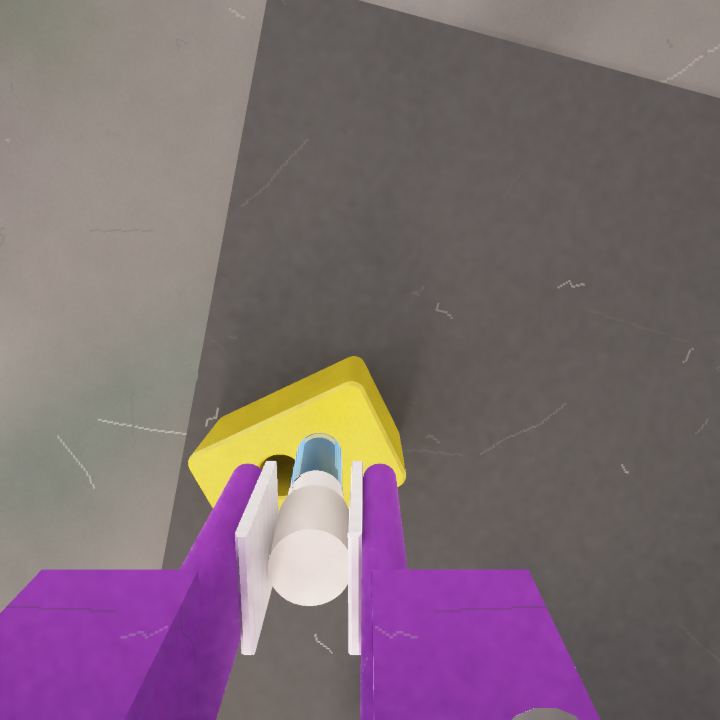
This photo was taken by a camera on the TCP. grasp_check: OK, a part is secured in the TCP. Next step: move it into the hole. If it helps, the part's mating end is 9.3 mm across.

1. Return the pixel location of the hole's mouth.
[280, 476]
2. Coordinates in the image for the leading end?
[319, 452]
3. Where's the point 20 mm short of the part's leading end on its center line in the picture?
[316, 494]
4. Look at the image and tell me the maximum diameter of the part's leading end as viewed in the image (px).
40 px
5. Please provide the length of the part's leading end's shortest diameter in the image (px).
38 px
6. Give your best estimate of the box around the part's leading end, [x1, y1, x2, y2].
[299, 433, 339, 471]
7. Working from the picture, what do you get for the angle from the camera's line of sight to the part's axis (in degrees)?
21°
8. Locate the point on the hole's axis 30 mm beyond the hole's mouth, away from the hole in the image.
[255, 546]
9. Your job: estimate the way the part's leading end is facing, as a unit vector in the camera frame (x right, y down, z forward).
[-0.05, -0.19, 0.98]
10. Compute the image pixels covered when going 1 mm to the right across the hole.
4.3
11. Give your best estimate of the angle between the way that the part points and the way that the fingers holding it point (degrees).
3°
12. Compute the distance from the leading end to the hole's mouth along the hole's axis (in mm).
13.3 mm
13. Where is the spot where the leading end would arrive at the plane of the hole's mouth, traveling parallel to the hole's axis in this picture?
[324, 430]
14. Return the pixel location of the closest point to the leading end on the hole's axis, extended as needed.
[270, 503]
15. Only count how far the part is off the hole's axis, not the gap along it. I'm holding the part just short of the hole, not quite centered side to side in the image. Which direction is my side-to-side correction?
Leftward.
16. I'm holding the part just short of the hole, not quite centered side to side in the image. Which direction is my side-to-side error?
Rightward.
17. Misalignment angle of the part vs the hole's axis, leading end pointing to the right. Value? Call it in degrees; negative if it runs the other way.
-2
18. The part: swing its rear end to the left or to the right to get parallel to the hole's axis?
Left
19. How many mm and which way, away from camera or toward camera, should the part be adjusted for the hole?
14.0 mm away from the camera.
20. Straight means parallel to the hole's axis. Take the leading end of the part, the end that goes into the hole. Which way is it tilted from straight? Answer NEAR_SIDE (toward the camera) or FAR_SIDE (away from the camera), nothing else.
FAR_SIDE
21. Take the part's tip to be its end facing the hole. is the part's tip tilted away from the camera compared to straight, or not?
yes
